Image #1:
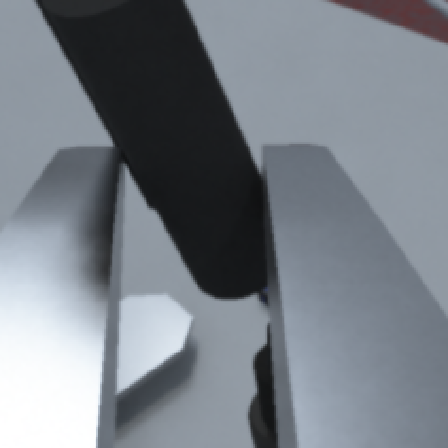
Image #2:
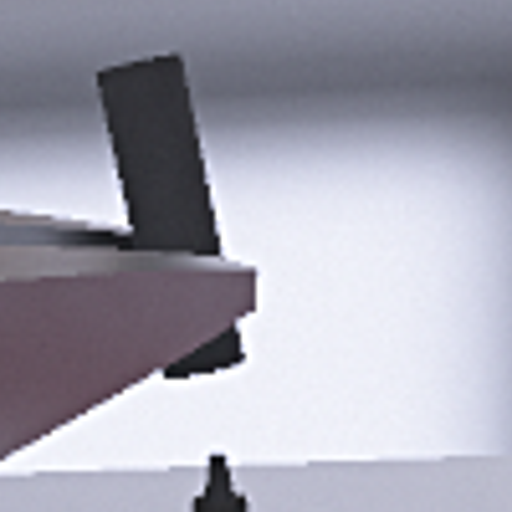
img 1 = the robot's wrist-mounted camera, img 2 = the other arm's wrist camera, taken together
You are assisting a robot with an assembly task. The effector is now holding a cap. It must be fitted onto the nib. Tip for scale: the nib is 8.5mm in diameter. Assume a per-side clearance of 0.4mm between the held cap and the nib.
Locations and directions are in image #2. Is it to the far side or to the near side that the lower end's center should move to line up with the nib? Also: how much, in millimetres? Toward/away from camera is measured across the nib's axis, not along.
2 mm to the near side

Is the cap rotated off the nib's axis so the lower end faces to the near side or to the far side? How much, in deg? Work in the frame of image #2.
3 deg to the near side

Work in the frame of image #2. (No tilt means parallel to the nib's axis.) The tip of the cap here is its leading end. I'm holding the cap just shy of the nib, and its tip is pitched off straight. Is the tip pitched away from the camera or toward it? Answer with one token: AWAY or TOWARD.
TOWARD

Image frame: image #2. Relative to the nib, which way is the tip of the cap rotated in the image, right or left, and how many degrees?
Right, 9 degrees
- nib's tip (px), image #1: (276,327)
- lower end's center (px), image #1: (241,259)
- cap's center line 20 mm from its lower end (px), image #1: (182,139)
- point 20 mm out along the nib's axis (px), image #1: (251,205)
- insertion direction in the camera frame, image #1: [0.17, 0.76, 0.63]
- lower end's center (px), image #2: (204,370)
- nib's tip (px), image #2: (217,454)
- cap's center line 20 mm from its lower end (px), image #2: (173,226)
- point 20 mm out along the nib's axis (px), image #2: (210,310)
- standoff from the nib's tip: 12 mm
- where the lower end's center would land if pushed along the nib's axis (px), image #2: (208,451)
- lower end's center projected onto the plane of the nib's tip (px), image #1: (256,326)
